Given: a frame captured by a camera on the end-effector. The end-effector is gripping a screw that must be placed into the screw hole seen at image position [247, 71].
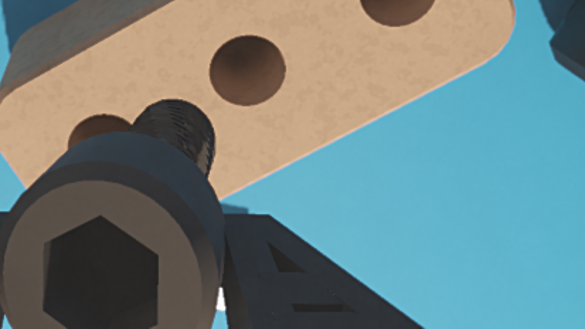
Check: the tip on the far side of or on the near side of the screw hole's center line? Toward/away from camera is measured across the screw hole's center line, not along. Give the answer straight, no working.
Near side

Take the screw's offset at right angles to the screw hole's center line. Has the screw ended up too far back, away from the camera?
No

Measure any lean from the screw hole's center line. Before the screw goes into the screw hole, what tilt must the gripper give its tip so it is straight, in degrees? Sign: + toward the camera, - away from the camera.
+17°
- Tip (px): (174, 139)
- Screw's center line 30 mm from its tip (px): (121, 241)
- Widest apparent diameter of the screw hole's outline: 77 px
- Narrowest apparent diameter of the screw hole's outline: 70 px
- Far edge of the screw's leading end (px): (184, 180)
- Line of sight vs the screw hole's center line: 26°
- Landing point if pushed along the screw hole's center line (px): (164, 66)
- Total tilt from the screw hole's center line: 19°
